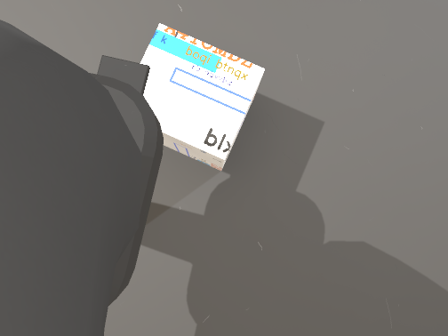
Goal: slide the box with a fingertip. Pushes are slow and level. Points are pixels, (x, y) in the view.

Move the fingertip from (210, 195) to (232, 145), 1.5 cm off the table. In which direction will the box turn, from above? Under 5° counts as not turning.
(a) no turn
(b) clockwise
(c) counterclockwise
c
